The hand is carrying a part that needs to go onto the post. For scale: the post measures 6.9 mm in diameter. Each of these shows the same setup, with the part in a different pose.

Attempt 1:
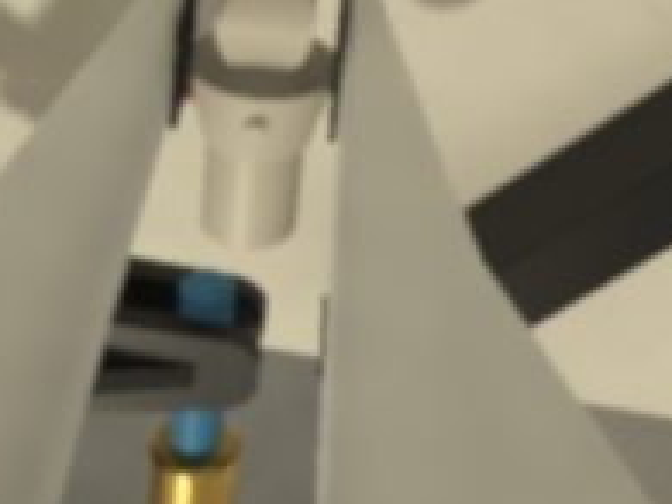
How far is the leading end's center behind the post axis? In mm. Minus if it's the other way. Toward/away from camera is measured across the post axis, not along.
1
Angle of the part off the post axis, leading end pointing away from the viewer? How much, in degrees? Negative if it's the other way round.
2
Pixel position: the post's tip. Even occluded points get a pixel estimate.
(207, 278)
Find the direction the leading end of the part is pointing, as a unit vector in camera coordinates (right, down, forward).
[-0.16, 0.90, 0.41]

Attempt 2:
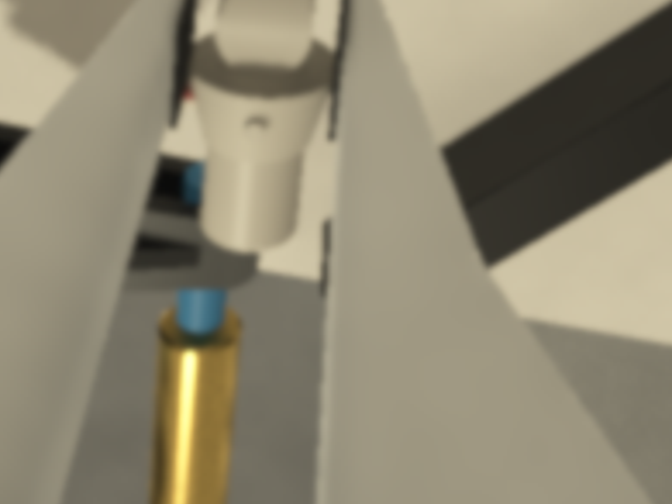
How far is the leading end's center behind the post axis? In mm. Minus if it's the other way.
-16
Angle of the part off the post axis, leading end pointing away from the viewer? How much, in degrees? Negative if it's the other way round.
0
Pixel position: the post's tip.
(211, 167)
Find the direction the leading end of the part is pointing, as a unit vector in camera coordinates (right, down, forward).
[-0.15, 0.91, 0.39]

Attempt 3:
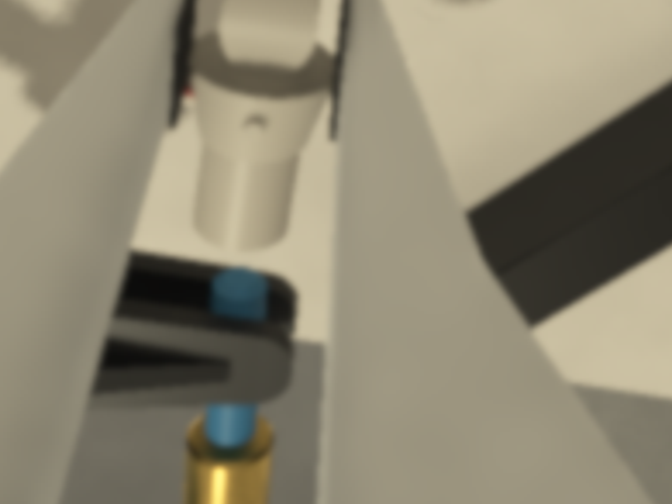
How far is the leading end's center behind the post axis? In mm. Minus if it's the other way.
-3
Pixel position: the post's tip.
(240, 276)
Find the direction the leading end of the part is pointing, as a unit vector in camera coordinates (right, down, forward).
[-0.20, 0.90, 0.38]
